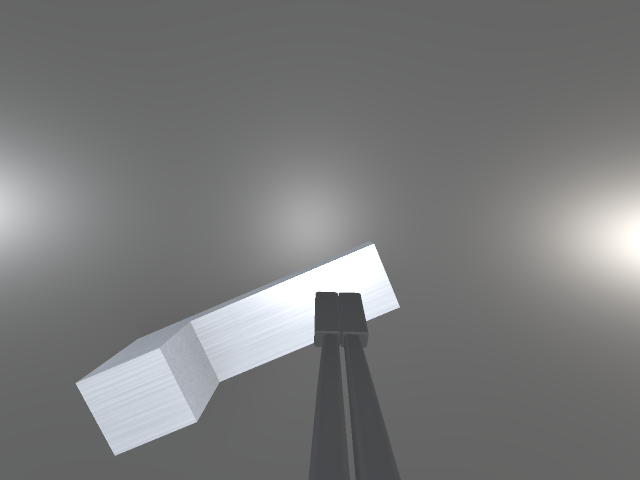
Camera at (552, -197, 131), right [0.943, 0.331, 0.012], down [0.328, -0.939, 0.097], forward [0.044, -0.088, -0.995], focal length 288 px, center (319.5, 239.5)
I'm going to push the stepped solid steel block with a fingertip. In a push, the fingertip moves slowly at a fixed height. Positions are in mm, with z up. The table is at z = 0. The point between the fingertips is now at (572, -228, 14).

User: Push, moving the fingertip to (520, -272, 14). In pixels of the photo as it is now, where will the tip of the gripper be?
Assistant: (186, 354)

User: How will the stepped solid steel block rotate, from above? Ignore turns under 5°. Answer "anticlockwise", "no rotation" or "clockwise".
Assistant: no rotation
